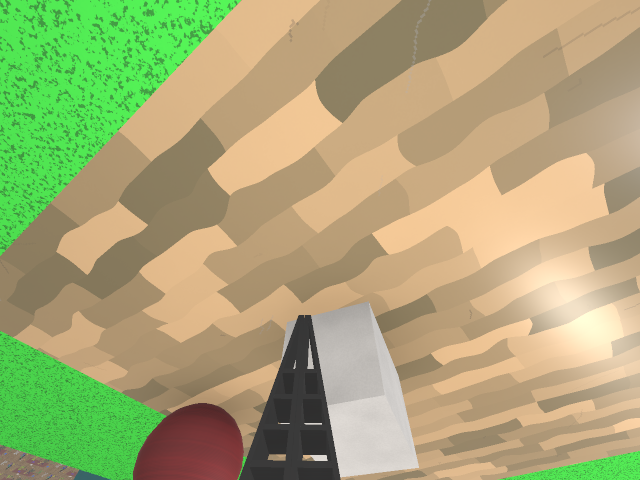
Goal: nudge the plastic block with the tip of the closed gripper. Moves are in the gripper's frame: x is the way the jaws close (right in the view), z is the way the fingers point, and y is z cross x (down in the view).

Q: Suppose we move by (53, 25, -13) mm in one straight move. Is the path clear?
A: No.

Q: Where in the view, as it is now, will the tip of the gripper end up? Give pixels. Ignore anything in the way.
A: (421, 383)

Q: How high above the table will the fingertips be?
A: 45 mm

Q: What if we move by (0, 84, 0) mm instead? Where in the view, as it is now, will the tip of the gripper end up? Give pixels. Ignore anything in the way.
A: (311, 417)
